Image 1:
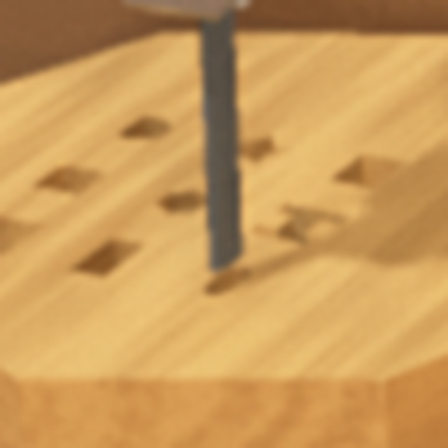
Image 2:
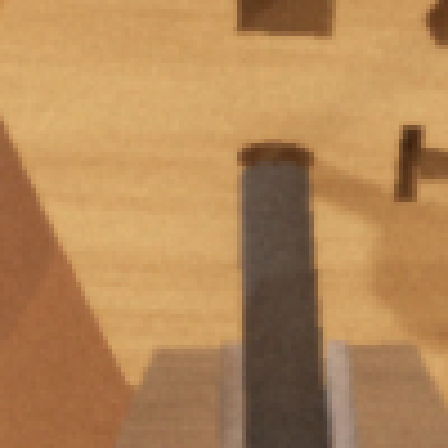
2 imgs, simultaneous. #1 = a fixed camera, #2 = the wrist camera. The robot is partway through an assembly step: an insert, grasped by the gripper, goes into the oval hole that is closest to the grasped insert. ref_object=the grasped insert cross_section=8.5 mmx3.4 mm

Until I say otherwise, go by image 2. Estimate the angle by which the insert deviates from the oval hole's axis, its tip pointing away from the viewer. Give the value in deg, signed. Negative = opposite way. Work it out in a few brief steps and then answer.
If it were straight, the insert would be seen about 30° from end-on
It's seen about 32° from end-on
Its rear end leans 32 - 30 = 2° away from the viewer, so its tip points toward the viewer
Final answer: -2

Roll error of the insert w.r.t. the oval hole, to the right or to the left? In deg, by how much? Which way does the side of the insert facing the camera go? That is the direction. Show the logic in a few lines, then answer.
Across its tip, its midline runs from (240, 175) to (308, 174)
Matched to the oval hole, that would run from (240, 173) to (308, 176)
So it's rolled about 4° to the left
Final answer: 4 deg left
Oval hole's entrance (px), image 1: (227, 281)
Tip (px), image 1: (226, 259)
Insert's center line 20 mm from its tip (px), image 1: (221, 132)
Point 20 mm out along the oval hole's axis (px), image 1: (216, 154)
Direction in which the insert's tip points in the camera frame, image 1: [-0.06, 0.89, 0.46]
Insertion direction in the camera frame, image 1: [-0.02, 0.89, 0.46]
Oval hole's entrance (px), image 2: (275, 158)
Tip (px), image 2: (274, 174)
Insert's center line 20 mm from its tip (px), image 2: (278, 269)
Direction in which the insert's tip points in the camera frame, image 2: [-0.02, -0.47, 0.88]
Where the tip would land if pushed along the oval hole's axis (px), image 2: (274, 160)
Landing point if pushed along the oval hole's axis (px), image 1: (228, 282)

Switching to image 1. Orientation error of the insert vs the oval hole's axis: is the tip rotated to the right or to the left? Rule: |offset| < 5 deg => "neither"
neither

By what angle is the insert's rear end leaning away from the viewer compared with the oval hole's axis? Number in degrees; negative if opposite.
-1
